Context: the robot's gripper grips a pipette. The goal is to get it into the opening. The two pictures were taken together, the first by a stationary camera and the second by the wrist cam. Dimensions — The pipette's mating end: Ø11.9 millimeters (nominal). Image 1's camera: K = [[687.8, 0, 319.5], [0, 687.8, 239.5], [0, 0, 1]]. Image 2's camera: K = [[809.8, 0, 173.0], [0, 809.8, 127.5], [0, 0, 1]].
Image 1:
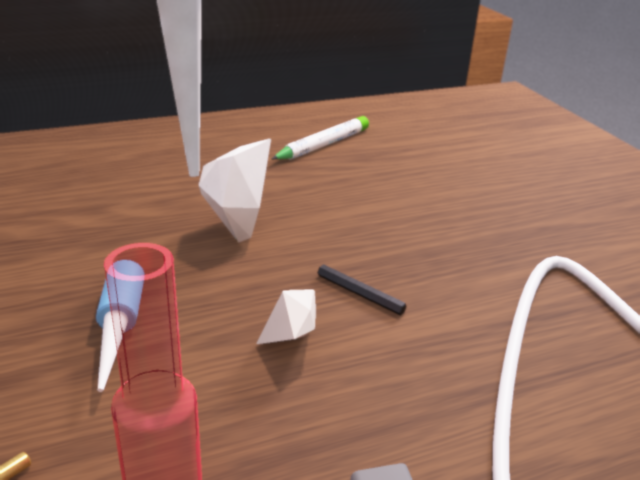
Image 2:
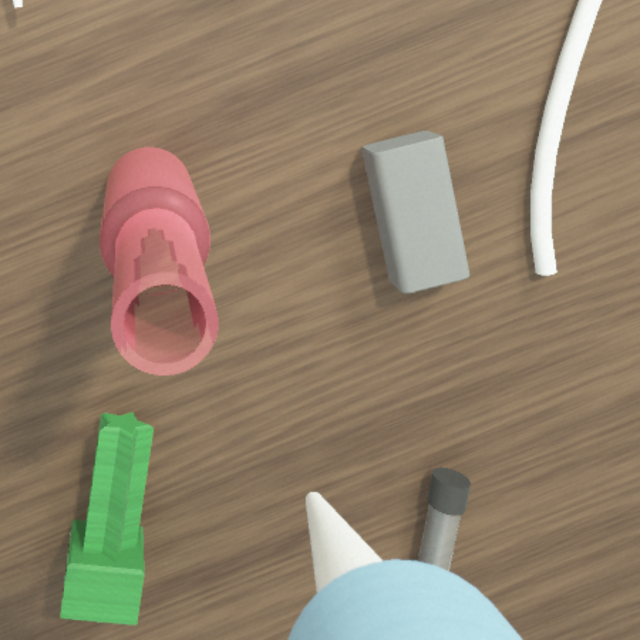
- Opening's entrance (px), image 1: (138, 261)
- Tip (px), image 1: (194, 175)
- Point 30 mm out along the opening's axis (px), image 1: (128, 170)
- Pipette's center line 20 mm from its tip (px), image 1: (187, 94)
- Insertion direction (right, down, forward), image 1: [-0.05, 0.84, 0.53]
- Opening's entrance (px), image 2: (164, 324)
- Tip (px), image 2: (313, 500)
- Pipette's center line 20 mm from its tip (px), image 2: (337, 550)
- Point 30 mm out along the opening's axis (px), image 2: (173, 398)
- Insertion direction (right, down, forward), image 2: [-0.05, -0.13, 0.99]
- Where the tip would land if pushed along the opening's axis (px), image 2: (270, 389)
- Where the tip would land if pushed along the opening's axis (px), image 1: (200, 290)

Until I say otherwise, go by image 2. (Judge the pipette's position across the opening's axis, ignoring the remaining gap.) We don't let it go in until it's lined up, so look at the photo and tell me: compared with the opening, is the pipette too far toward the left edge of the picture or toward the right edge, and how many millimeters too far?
Toward the right edge, 16.0 mm

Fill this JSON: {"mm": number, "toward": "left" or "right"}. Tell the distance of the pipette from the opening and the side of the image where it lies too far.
{"mm": 16.0, "toward": "right"}

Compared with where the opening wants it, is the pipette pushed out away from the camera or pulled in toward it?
Pushed out

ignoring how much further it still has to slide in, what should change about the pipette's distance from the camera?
make it closer

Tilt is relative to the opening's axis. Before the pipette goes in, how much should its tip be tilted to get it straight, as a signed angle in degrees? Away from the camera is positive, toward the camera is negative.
-17°

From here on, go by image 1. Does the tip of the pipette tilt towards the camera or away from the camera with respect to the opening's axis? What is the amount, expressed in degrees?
17° towards

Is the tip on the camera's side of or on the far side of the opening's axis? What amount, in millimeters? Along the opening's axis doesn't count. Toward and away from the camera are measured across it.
17.3 mm to the camera's side

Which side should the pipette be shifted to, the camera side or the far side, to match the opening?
The far side, 17.3 mm.

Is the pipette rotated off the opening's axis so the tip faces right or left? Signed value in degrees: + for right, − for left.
1
